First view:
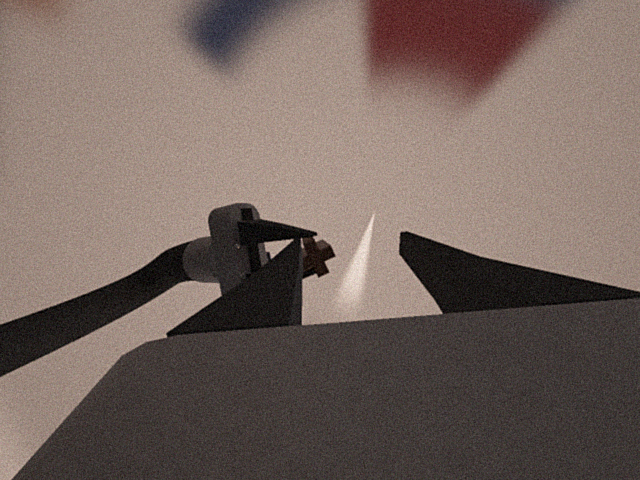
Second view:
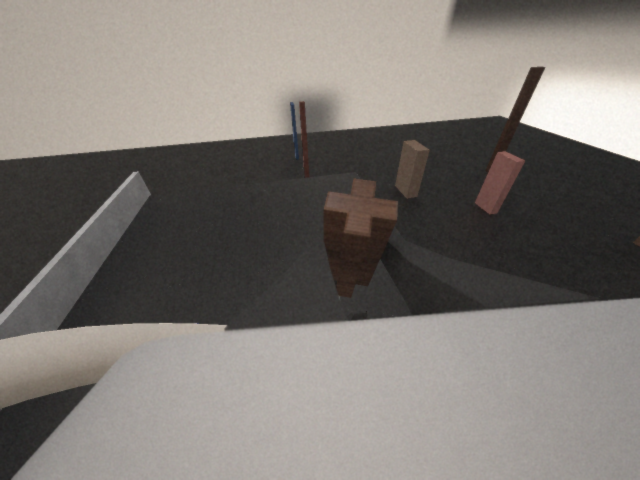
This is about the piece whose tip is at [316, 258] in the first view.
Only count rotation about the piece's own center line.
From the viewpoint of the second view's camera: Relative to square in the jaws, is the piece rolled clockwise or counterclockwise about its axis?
Clockwise
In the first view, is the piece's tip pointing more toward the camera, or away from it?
Toward
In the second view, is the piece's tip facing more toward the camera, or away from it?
Away
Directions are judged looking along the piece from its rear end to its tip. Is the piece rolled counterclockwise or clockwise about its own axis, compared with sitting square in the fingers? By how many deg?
16° clockwise
